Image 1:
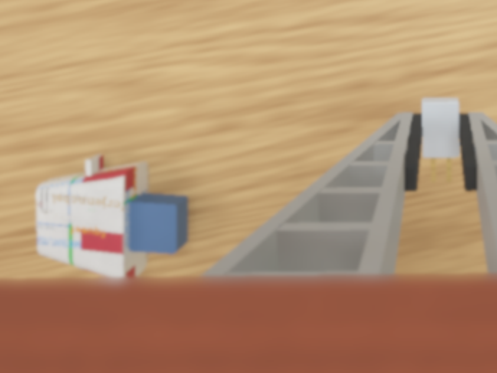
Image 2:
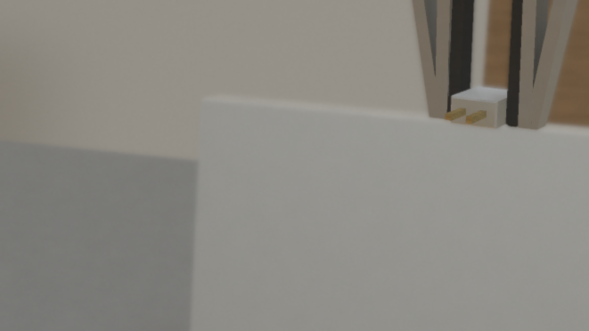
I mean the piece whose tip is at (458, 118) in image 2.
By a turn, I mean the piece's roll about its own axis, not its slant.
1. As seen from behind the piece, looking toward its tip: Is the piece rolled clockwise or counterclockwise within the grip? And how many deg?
1 degree counterclockwise
